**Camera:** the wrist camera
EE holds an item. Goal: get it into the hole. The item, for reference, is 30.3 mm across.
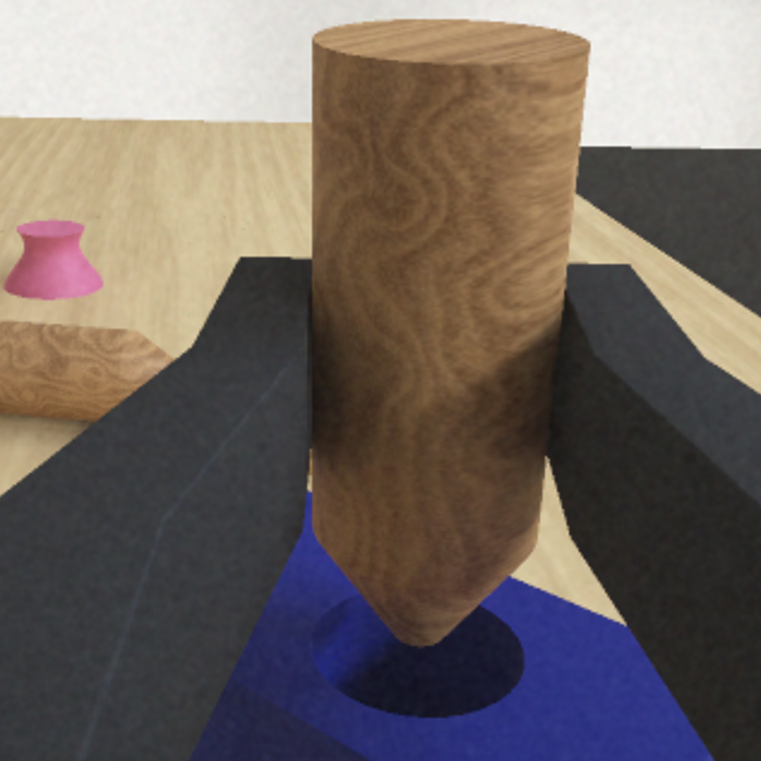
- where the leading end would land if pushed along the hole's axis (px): [417, 647]
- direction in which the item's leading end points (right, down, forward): [-0.01, 0.90, 0.43]
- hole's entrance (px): [416, 647]

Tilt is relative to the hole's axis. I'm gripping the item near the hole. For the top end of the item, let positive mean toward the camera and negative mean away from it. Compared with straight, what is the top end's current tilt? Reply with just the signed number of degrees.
4

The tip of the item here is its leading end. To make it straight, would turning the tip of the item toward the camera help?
Yes
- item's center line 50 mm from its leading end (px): [436, 300]
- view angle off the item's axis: 51 degrees
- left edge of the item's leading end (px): [391, 626]

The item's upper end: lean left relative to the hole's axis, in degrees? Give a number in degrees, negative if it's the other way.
1

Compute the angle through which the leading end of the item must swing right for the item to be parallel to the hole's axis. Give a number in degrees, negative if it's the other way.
-1
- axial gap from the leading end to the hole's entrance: 3.1 mm
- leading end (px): [418, 628]
